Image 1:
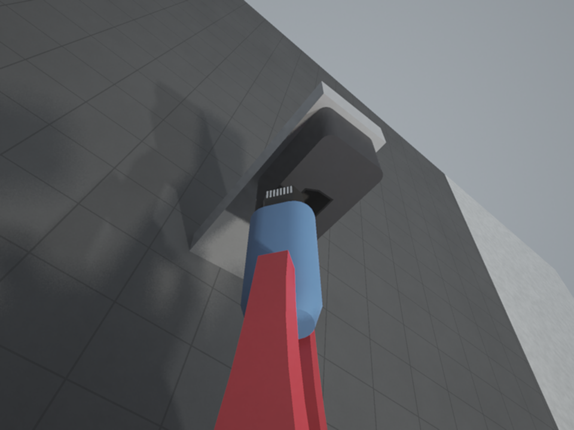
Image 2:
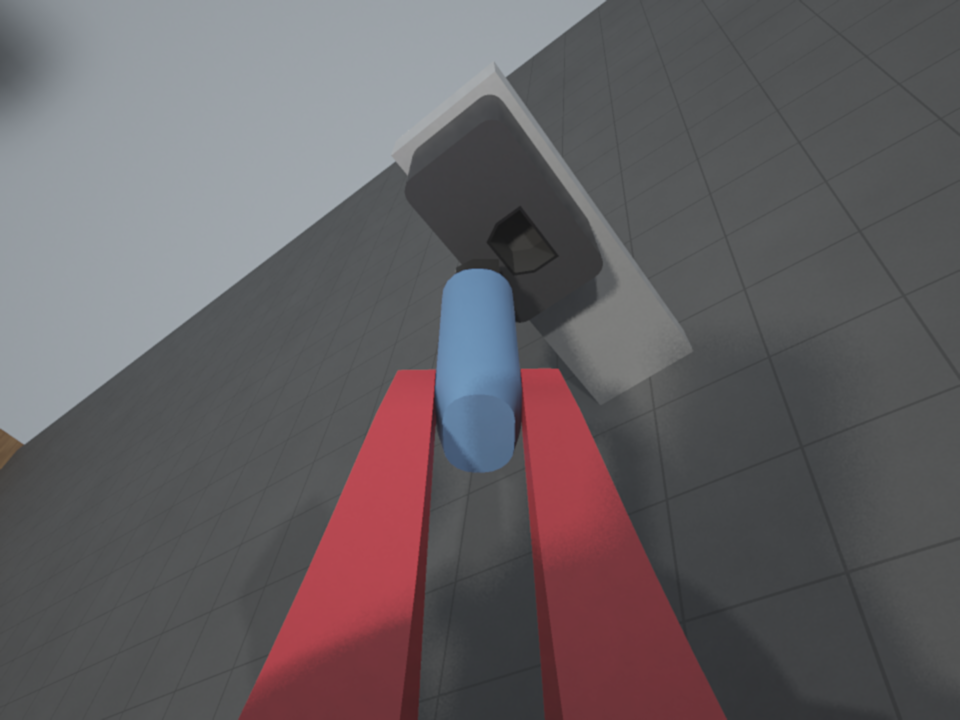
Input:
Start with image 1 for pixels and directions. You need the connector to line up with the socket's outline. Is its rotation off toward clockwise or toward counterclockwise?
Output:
It's off toward clockwise.

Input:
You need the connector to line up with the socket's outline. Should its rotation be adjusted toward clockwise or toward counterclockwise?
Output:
It should be adjusted toward counterclockwise.

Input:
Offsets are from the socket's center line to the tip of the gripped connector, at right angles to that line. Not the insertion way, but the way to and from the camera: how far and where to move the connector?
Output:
7 mm farther from the camera

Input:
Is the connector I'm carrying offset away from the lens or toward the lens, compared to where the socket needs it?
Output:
It's offset toward the lens.

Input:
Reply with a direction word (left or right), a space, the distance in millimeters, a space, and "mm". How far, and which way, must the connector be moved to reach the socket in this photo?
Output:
right 8 mm

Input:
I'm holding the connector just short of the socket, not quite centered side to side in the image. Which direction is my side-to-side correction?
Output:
Rightward.

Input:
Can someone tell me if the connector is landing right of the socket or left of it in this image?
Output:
It's landing left of it.
